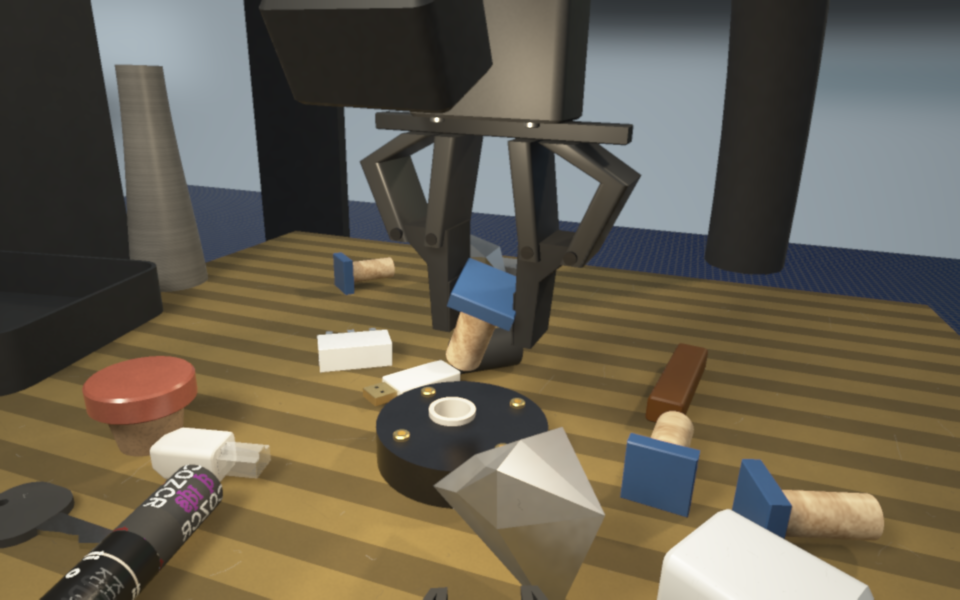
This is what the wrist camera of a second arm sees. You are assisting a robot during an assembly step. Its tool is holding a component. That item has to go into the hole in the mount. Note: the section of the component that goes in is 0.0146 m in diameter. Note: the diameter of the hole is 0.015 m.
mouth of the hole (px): [452, 408]
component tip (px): [463, 356]
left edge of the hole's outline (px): [433, 408]
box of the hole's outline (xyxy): [433, 399, 470, 418]
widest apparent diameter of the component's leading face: 35 px
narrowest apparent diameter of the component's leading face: 25 px
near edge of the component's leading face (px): [461, 369]
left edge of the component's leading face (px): [446, 353]
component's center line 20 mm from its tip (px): [476, 322]
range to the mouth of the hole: 25.1 cm
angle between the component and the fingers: 25.1°
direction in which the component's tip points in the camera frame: [-0.28, 0.72, 0.64]
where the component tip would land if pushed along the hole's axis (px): [462, 396]
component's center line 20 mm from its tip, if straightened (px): [464, 311]

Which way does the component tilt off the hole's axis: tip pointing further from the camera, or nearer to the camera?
further

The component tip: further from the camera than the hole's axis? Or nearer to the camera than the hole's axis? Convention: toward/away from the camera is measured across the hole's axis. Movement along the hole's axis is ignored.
further

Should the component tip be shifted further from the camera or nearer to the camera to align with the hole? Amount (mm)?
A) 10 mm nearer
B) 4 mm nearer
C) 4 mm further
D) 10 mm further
A

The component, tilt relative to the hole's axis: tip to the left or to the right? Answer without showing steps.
left

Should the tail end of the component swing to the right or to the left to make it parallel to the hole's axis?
left
